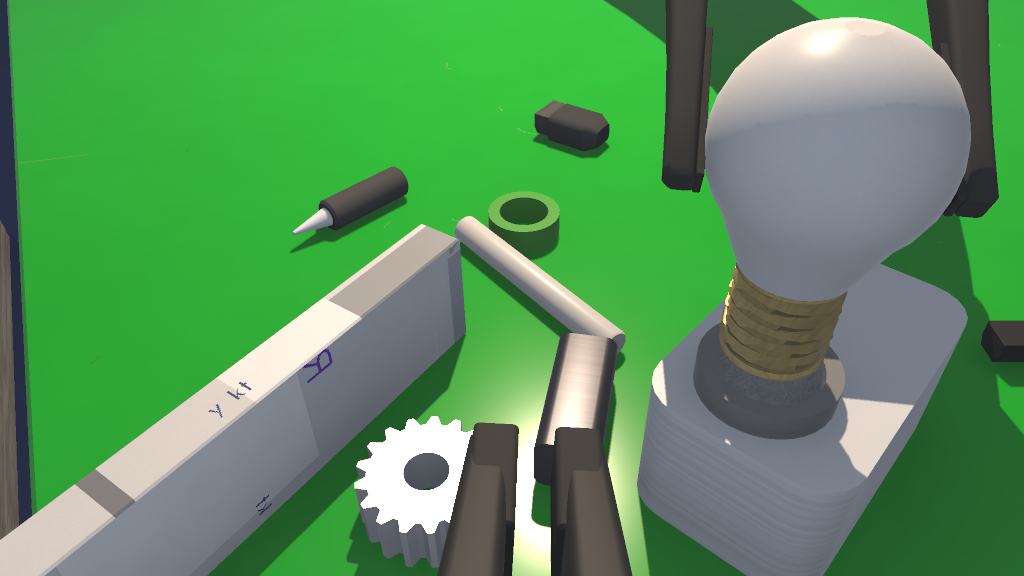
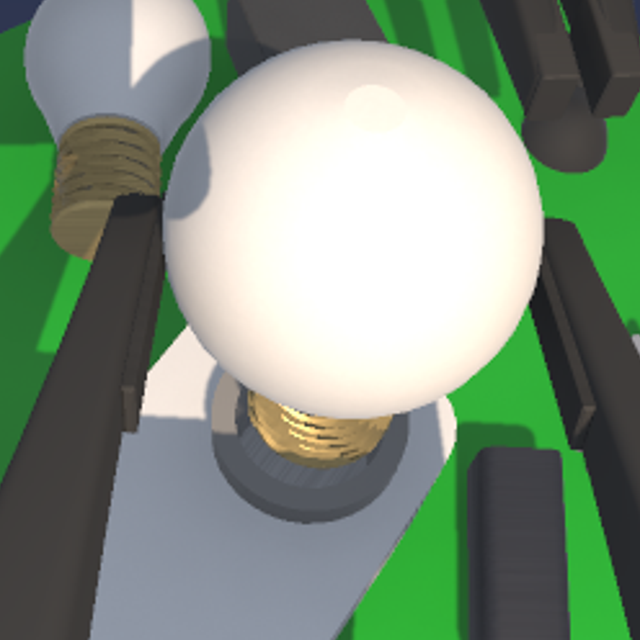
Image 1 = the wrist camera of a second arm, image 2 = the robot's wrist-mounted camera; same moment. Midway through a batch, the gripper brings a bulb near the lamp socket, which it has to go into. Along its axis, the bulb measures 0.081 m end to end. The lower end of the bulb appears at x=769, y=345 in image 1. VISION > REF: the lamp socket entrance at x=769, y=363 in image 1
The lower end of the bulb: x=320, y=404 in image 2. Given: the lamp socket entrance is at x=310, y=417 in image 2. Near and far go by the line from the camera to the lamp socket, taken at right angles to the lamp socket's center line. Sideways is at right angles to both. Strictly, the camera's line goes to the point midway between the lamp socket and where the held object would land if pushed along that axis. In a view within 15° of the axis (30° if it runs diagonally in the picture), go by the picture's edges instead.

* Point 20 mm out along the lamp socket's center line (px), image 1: x=786, y=304
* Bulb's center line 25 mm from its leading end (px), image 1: x=793, y=267
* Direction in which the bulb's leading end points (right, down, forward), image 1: [0.00, 0.77, 0.64]
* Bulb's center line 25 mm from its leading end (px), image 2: x=332, y=339
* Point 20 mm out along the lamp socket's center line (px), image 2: x=321, y=369
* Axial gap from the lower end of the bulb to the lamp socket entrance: 6.0 mm
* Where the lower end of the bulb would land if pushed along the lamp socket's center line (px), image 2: x=317, y=417
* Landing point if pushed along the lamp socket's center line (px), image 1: x=764, y=363
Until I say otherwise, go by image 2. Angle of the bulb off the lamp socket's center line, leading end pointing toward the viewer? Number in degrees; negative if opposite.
0
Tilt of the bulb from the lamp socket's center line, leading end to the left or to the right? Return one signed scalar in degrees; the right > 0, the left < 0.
1
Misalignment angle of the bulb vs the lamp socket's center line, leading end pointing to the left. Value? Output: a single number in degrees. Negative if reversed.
-1
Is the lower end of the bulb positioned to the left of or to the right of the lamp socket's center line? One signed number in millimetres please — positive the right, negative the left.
1.2
